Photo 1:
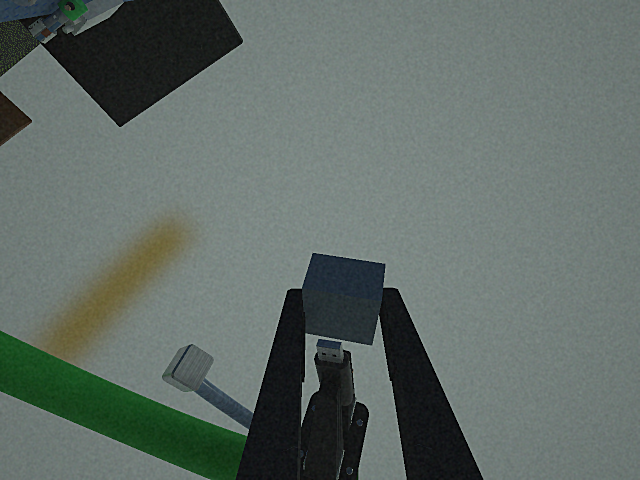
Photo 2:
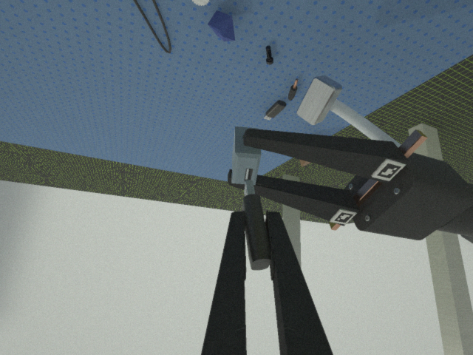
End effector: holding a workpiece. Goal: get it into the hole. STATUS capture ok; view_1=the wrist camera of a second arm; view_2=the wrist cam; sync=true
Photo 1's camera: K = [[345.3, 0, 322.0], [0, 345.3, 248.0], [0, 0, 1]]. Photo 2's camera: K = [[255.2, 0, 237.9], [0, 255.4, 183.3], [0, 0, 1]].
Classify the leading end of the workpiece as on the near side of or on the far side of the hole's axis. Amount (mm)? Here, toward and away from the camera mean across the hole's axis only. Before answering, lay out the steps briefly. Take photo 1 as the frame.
Photo 1: tip at (328, 343), hole at (347, 329)
Photo 2: tip at (248, 185), hole at (248, 175)
Let g be the gap along the axis, d the offset away from photo 1's camera, and s the offset to the right in photo 1
s ≈ -8.3 mm
In photo 1 it looks 7.7 mm out along the axis: 0.5 g - 0.86 d - 0.05 s = 7.7
In photo 2 it looks -0.4 mm across the axis (right is positive): -0.96 d - 0.28 s = -0.4
Solving: g = 19.5 mm, d = 2.8 mm
Answer: 2.8 mm to the far side
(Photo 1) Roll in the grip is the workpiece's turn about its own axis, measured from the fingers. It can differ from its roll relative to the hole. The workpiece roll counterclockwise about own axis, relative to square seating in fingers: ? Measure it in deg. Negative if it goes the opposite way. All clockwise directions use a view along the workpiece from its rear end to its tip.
-3
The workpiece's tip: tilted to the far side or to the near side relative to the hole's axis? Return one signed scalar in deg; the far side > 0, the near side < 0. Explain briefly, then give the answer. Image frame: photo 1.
Tip at (328, 343)
30 mm back along its center line: (334, 377)
If it were straight, that would be at (328, 370)
The difference has a component of 6.8 px to the near side
At about 1.8 px/mm, that's 6.8 / 1.8 = 3.8 mm
Its rear end leans asin(3.8 / 30) = 7° that way, so its tip points to the far side
Answer: 7
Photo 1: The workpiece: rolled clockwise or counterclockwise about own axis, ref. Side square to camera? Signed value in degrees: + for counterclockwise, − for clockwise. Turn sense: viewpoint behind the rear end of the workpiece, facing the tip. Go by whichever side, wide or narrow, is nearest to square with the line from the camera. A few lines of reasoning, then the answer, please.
Across its tip, its midline runs from (317, 342) to (341, 345)
Square to the camera, that would run from (316, 346) to (341, 341)
So it's rolled about 23° counterclockwise
Answer: 23
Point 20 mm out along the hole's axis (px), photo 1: (345, 351)
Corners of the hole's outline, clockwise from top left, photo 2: (246, 168), (253, 168), (250, 181), (243, 181)
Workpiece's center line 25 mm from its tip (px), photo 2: (253, 221)
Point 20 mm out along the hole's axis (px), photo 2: (249, 196)
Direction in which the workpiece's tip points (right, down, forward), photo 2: [-0.10, -0.80, 0.60]
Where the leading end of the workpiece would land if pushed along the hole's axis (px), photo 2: (247, 165)
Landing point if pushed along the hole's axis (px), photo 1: (329, 322)
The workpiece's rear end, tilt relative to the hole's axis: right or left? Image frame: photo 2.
Right
